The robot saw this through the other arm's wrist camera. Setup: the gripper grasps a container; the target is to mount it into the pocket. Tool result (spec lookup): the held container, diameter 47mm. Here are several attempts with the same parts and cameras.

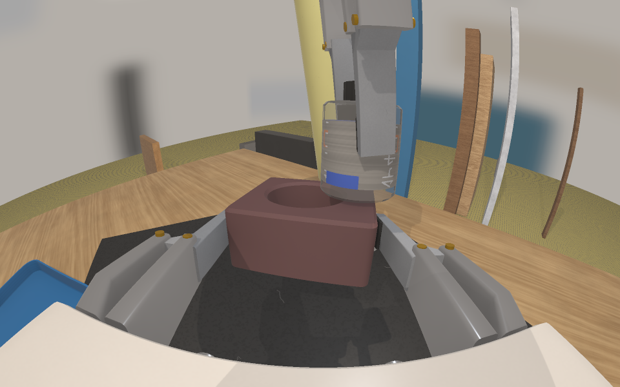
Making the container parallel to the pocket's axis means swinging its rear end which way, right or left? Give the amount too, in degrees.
0°

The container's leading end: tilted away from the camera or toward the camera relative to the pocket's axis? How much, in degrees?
0°

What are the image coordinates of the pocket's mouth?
[305, 192]

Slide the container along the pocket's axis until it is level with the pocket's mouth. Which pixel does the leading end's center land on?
[357, 195]

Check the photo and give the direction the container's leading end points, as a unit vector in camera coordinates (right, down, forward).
[-0.02, 0.95, 0.31]

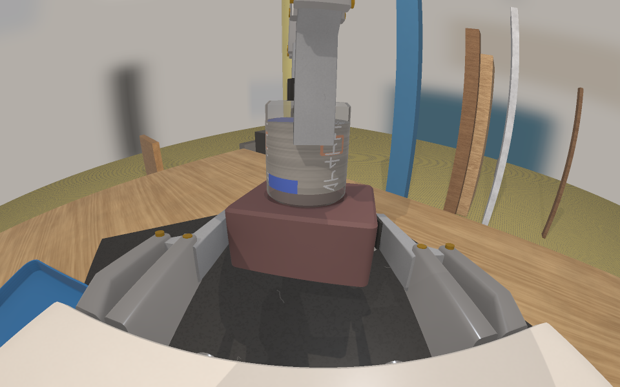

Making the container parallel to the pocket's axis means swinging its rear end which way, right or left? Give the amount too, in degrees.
0°

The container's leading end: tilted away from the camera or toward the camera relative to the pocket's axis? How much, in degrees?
Away, 4°

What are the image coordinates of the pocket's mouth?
[305, 192]

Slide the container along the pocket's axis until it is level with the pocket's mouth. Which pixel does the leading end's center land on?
[305, 196]

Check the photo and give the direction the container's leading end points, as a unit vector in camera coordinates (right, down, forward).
[-0.03, 0.93, 0.38]

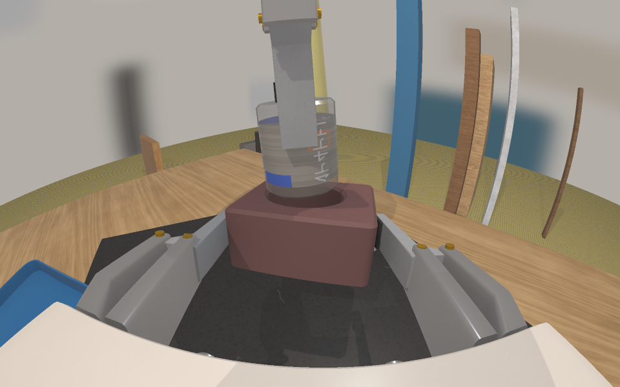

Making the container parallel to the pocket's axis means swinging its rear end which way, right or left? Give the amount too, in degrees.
Right, 6°

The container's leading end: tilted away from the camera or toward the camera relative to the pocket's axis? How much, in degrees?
Away, 8°

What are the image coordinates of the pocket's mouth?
[305, 192]

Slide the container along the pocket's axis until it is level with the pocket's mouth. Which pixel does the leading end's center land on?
[302, 189]

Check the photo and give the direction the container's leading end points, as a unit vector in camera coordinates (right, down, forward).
[0.07, 0.90, 0.43]

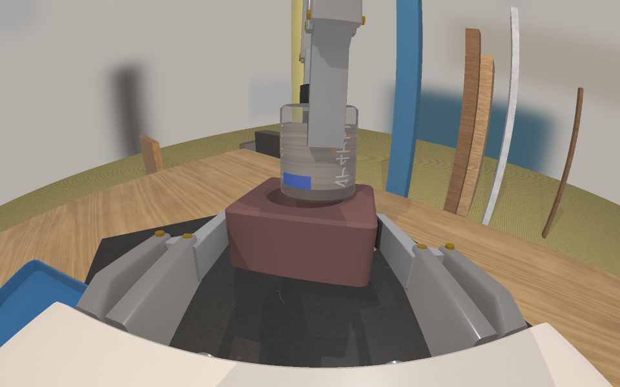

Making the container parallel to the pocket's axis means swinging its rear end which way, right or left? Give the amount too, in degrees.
Right, 1°

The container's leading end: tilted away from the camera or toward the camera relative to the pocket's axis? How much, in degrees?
Toward, 1°

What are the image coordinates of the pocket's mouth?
[305, 192]

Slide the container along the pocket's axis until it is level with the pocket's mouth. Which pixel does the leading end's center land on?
[317, 192]

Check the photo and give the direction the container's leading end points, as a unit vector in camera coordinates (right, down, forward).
[-0.01, 0.96, 0.30]

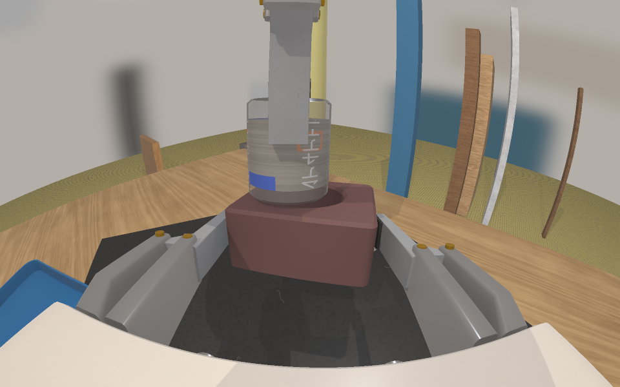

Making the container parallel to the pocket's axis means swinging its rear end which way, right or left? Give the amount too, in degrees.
0°

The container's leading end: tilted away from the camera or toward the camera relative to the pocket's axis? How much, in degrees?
Away, 1°

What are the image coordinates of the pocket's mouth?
[305, 192]

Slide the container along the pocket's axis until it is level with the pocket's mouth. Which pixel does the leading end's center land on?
[288, 196]

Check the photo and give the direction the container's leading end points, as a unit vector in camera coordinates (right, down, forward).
[-0.03, 0.95, 0.32]

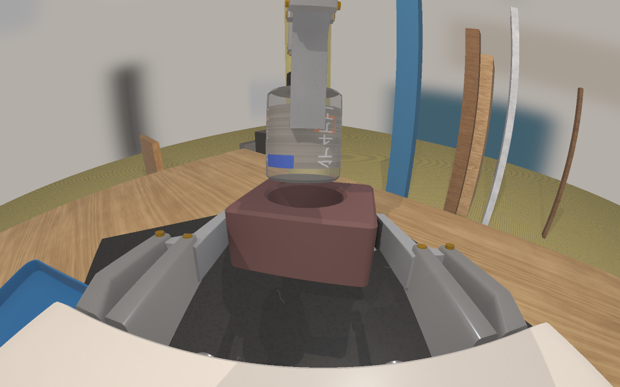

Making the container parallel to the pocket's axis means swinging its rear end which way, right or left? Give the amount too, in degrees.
0°

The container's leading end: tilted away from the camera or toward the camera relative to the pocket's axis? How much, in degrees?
Toward, 6°

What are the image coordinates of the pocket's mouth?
[305, 192]

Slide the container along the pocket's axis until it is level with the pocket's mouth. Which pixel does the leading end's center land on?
[302, 191]

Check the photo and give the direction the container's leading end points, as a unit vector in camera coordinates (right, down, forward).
[-0.02, 0.98, 0.20]

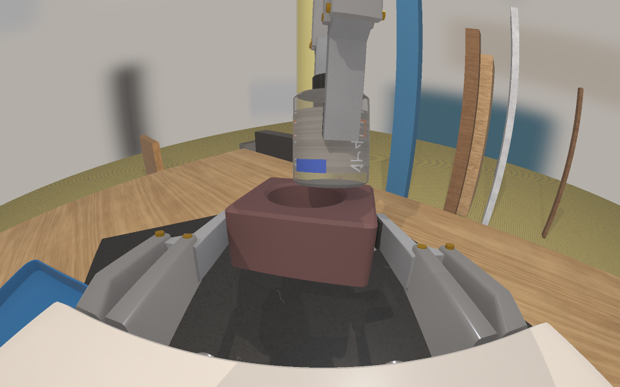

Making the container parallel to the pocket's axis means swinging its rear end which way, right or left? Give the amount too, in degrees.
Right, 2°

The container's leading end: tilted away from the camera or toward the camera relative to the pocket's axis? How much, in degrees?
Toward, 8°

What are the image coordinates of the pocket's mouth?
[305, 192]

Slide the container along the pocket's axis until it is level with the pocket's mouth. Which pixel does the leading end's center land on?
[330, 194]

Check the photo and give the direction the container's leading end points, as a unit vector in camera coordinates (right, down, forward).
[0.00, 0.99, 0.17]

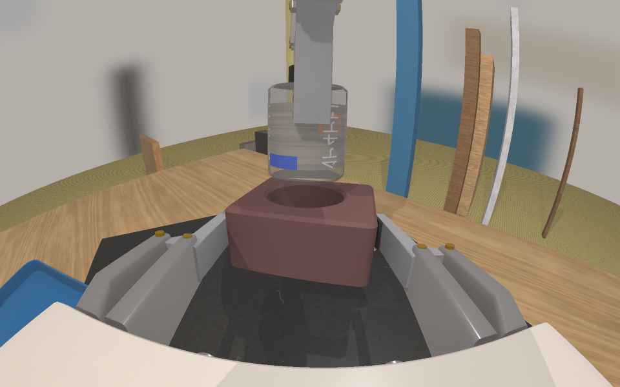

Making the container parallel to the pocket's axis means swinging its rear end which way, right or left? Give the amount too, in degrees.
0°

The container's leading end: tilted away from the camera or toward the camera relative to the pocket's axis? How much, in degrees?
0°

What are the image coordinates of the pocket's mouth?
[305, 192]

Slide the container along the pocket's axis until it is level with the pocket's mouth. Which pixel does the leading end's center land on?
[305, 192]

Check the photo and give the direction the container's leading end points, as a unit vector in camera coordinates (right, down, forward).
[-0.02, 0.95, 0.31]
